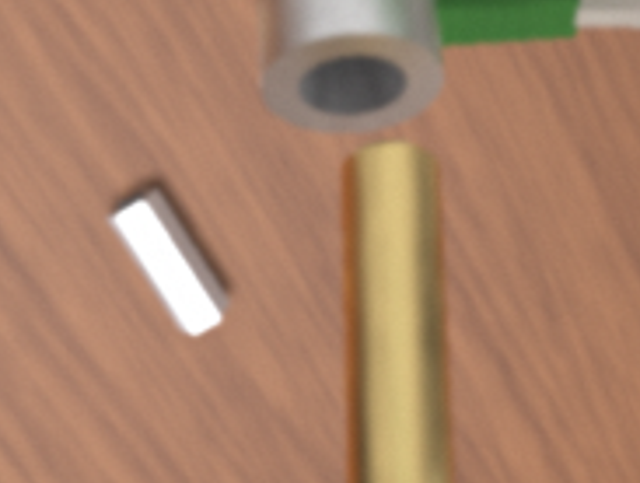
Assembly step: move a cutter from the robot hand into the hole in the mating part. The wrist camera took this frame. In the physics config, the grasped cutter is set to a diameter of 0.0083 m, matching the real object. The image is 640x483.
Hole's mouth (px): [352, 86]
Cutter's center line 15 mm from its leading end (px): [395, 327]
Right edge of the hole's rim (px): [407, 81]
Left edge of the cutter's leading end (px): [350, 162]
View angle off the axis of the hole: 58°
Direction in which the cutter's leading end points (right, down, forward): [-0.02, -0.94, 0.35]
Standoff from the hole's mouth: 5.5 mm
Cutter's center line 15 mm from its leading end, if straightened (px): [405, 326]
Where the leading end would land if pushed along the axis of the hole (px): [384, 102]
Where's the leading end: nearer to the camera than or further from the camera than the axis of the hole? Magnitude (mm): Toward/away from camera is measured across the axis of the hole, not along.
3.0 mm further
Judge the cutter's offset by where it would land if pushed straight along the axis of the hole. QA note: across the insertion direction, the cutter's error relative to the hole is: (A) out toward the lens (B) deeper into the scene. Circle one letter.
B
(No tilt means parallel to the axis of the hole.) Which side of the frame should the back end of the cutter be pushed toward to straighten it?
Right
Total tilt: 3°
